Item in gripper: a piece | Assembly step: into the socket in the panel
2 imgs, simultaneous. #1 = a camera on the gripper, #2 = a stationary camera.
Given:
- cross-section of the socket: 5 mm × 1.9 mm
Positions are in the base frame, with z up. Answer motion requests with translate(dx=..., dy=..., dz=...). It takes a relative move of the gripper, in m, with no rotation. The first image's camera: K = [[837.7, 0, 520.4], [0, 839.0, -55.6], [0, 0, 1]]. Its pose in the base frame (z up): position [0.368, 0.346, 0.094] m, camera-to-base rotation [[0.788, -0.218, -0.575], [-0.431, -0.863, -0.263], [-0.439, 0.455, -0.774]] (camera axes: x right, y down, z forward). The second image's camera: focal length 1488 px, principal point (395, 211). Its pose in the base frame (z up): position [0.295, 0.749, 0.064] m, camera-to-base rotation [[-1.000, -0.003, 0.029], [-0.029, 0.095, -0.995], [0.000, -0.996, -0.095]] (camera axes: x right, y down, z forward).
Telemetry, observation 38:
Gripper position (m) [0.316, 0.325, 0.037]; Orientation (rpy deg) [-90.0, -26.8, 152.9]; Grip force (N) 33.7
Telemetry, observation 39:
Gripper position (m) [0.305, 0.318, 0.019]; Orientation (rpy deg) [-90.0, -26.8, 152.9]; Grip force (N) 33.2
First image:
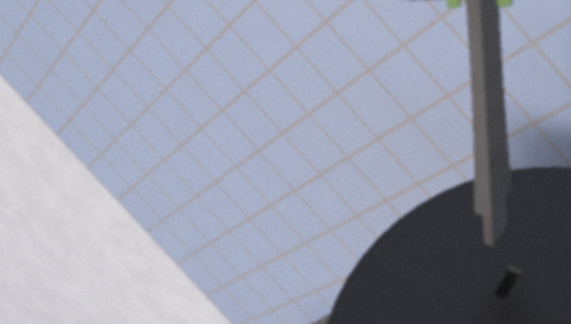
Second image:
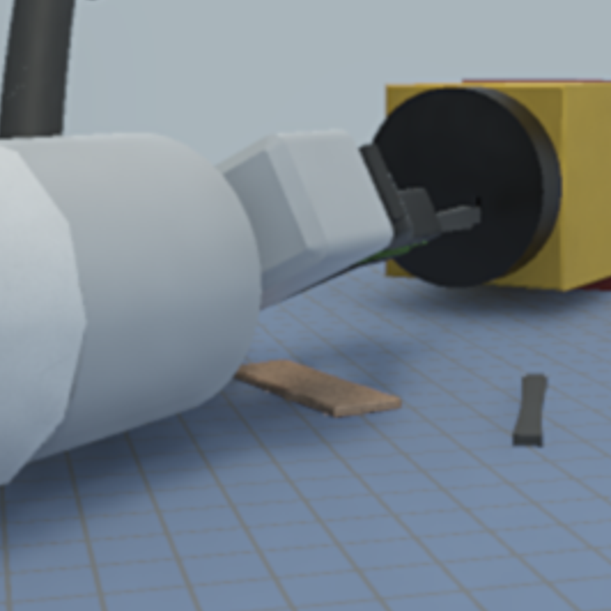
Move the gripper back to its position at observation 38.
translate(dx=0.011, dy=0.007, dz=0.018)
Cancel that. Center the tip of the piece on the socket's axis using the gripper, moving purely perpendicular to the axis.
translate(dx=0.003, dy=-0.001, dz=0.003)
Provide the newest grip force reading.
33.2 N
